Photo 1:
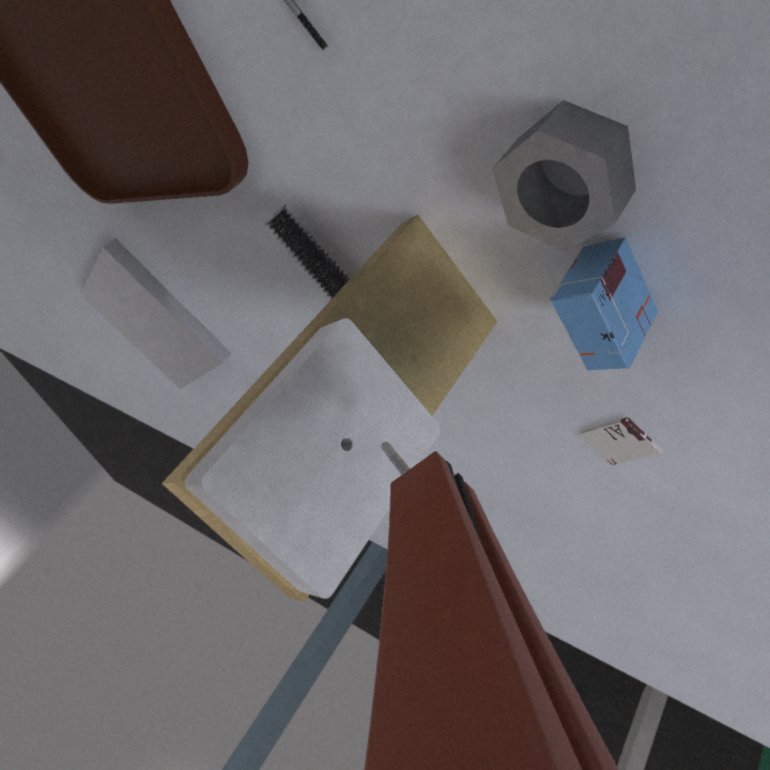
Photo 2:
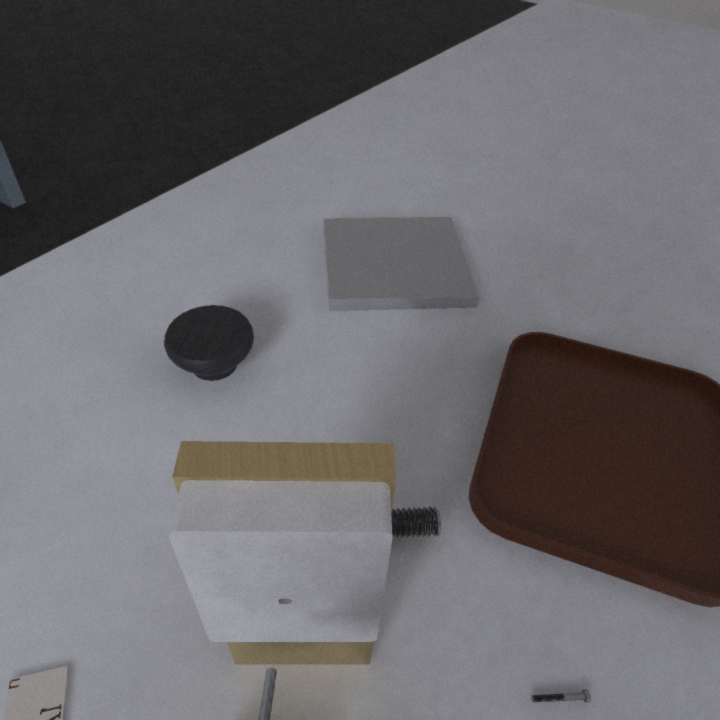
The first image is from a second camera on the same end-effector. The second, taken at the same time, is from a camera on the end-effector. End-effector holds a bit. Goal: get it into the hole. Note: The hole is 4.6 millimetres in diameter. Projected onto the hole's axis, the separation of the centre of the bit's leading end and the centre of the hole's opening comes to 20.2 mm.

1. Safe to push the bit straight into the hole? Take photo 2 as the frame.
No. Swing the bit's rear end 2.9 deg to the right and 29.3 deg away from the viewer, pivoting on its leading end. Shift the bit 2.4 mm to the right. Then push it straight in.
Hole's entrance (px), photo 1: (347, 444)
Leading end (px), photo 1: (385, 445)
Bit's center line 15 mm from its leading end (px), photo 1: (398, 462)
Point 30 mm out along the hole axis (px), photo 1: (399, 439)
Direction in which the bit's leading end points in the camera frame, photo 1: [-0.25, -0.23, 0.94]
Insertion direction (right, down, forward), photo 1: [-0.59, 0.13, 0.80]
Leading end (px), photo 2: (271, 671)
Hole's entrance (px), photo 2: (285, 601)
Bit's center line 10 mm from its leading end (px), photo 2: (267, 699)
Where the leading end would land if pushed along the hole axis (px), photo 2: (277, 601)
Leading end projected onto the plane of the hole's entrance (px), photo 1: (351, 448)
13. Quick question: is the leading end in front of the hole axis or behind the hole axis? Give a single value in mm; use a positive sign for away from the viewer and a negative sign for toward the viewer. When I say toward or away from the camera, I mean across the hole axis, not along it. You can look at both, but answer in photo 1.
1.7
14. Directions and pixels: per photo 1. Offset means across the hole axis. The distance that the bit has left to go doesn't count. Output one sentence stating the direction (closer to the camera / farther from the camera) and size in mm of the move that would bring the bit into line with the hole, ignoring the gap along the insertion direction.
Move it 1.7 mm closer to the camera.
